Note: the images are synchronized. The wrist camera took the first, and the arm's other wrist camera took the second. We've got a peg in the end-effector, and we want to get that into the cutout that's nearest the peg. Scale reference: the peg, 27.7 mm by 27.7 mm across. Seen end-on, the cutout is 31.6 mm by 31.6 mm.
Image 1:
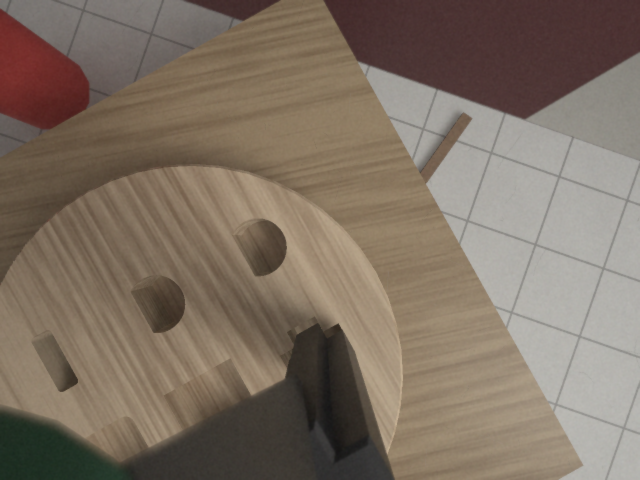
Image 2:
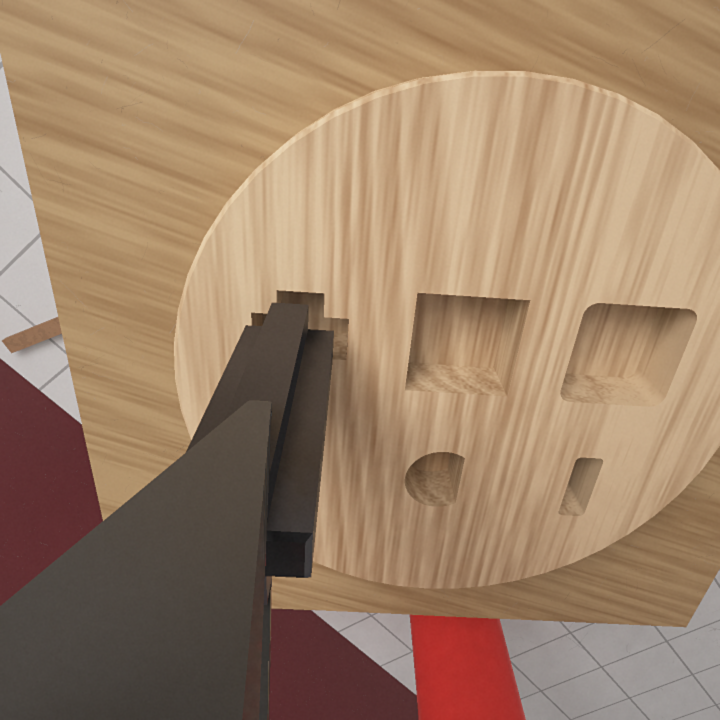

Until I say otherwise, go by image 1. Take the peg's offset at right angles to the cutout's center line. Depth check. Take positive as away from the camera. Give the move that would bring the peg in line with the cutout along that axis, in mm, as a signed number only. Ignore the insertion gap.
+1.1
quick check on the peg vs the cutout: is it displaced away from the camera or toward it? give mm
toward the camera, 1.1 mm
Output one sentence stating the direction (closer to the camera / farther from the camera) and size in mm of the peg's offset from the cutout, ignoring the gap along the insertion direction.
The peg is 1.1 mm closer to the camera.
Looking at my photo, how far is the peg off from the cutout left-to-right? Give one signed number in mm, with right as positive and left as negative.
+2.3 mm
